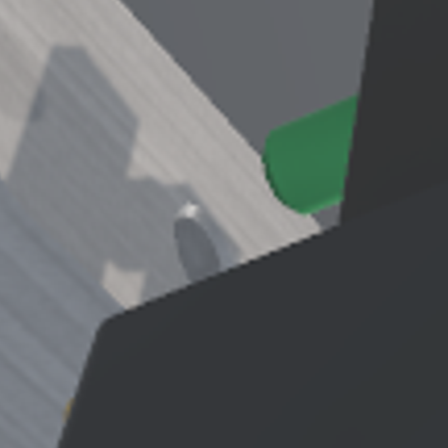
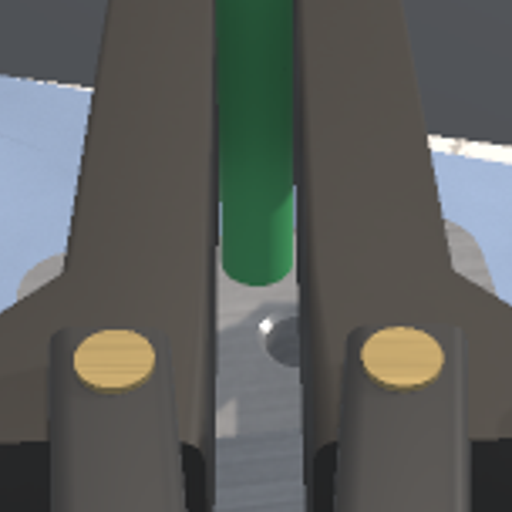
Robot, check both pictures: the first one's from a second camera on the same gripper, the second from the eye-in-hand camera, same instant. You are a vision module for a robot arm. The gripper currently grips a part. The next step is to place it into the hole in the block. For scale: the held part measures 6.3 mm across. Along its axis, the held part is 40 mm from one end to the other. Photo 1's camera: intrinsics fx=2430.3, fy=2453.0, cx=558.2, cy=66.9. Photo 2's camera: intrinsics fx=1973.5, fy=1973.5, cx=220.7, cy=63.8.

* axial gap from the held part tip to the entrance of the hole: 8.3 mm
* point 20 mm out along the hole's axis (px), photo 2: (302, 166)
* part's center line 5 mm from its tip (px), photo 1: (343, 150)
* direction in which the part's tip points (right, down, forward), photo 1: [-0.89, 0.36, 0.28]
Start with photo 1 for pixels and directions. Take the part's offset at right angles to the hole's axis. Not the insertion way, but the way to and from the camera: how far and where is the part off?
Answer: 2.2 mm too close to the camera
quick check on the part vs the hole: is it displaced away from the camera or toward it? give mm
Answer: toward the camera, 2.2 mm
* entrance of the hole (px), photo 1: (205, 256)
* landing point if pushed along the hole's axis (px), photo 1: (175, 219)
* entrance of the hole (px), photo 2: (300, 336)
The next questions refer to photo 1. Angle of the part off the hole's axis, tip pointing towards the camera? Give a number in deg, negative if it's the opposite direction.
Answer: 0
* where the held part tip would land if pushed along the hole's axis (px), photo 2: (257, 337)
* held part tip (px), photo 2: (257, 269)
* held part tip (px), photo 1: (279, 176)
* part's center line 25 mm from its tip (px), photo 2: (254, 39)
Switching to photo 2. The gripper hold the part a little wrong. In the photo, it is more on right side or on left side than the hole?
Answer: Left side
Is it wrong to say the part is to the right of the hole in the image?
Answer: Yes
